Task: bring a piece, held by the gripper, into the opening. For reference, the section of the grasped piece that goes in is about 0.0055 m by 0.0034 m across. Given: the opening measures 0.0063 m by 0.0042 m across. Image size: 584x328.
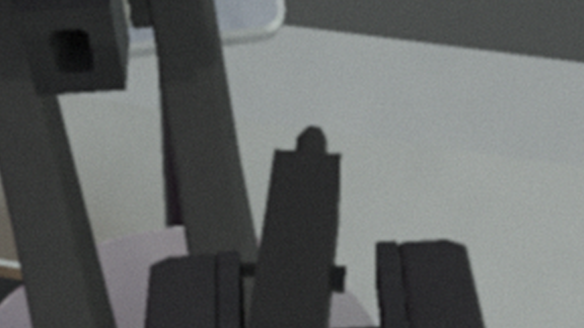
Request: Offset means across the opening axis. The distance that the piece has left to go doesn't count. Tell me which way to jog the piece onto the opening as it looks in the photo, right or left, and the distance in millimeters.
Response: Left, 26.8 millimeters
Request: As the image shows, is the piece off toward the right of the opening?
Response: Yes
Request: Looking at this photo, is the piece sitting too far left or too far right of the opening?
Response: It's sitting too far right.
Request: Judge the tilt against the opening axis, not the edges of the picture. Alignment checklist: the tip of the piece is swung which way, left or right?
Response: right
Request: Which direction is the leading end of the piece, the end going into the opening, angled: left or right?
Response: right
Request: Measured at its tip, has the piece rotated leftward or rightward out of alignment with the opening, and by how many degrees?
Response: Rightward, 8°
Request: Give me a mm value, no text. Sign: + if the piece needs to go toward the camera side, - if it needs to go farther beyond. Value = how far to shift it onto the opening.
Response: 9.7
